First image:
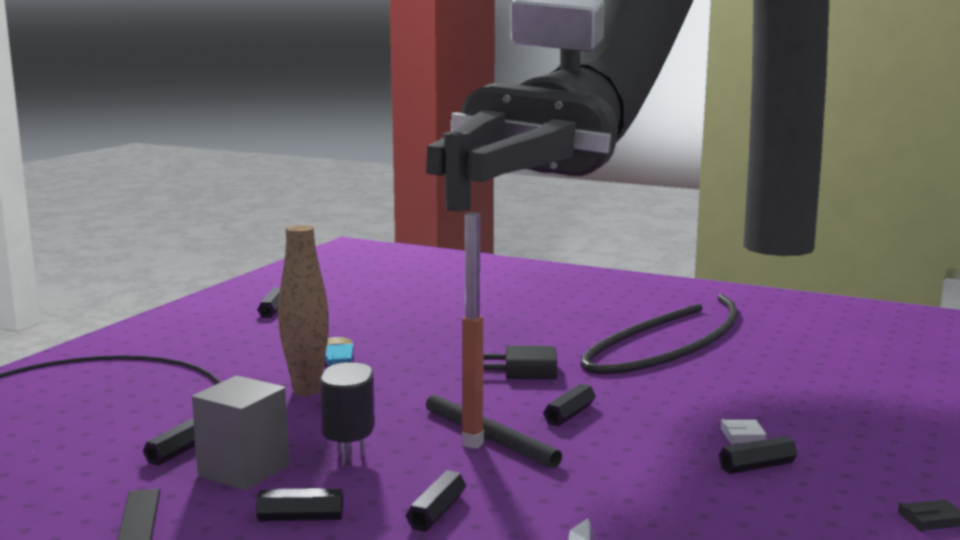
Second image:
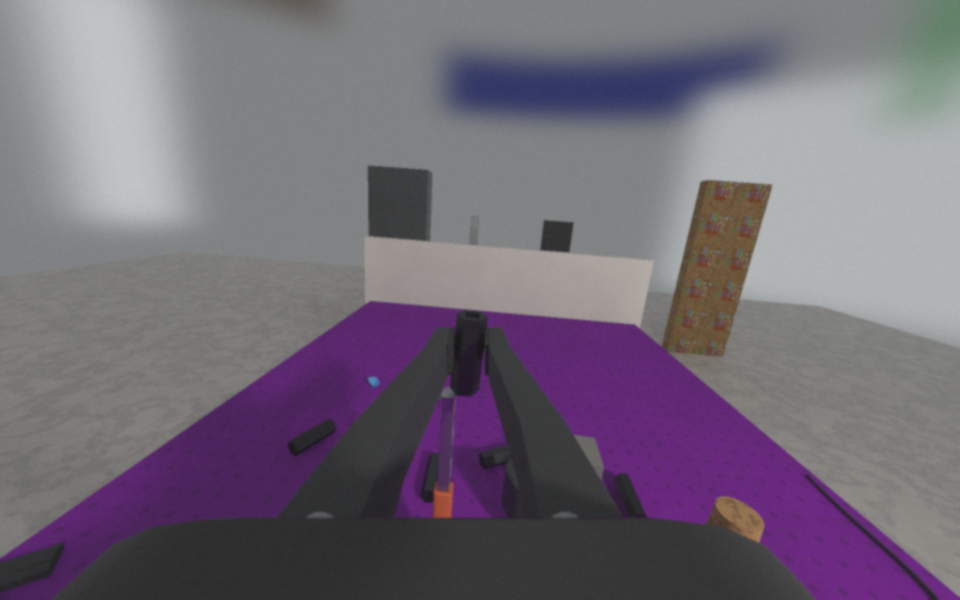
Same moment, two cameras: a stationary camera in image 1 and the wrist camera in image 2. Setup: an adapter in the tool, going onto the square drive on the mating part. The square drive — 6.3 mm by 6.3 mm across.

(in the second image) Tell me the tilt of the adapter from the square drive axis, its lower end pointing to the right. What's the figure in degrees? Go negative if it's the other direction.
-2
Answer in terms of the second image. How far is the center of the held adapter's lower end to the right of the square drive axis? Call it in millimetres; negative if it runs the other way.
7
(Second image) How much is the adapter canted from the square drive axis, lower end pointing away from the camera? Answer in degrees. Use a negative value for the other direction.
3
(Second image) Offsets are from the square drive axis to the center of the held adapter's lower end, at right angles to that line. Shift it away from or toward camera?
Toward
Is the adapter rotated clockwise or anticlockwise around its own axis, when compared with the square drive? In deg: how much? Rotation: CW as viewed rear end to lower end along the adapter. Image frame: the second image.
3° anticlockwise
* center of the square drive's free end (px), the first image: [472, 213]
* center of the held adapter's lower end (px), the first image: [458, 209]
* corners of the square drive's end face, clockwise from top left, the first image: [464, 214], [469, 212], [480, 213], [475, 215]
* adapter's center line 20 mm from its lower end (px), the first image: [457, 172]
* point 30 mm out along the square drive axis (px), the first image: [472, 157]
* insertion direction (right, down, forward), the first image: [0.00, 0.97, 0.26]
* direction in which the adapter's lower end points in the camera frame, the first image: [0.02, 0.98, 0.21]
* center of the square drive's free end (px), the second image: [449, 394]
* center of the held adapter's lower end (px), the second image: [464, 389]
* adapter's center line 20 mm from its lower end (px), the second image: [468, 353]
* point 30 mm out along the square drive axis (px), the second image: [452, 338]
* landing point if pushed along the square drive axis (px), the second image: [463, 393]
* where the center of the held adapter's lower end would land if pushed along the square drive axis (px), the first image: [458, 213]
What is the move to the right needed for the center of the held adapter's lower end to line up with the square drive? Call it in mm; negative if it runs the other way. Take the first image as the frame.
8
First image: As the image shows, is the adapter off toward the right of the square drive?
No
